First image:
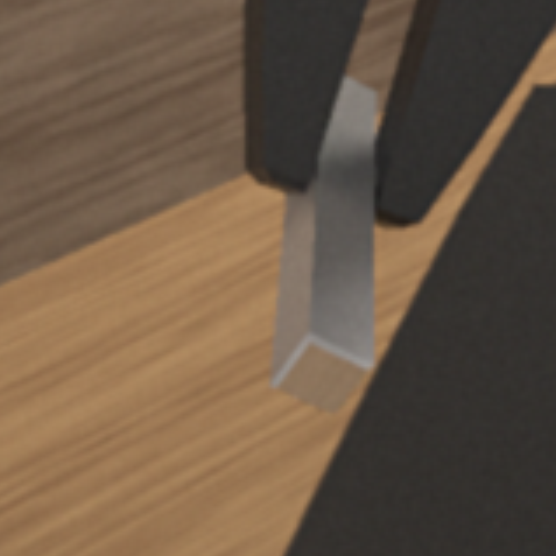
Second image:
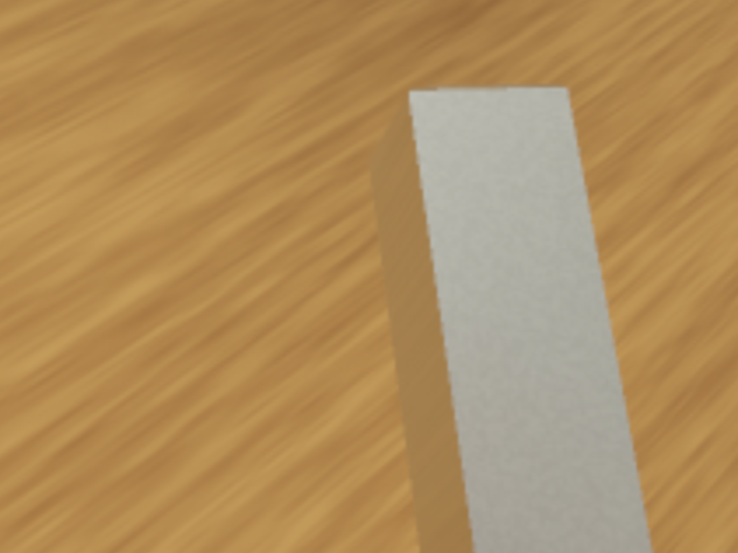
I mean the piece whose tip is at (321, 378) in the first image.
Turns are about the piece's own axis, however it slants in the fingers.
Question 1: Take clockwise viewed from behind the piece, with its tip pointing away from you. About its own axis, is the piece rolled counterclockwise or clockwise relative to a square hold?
Counterclockwise

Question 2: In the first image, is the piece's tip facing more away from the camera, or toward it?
Toward

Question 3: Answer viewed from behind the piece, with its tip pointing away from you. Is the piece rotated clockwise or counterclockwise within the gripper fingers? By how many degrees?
Counterclockwise, 5.7 degrees

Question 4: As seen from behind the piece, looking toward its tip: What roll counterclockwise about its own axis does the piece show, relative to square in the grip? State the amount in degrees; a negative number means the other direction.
5.7

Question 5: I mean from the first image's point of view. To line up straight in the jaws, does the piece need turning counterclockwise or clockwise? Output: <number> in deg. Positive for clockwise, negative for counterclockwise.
-5.7
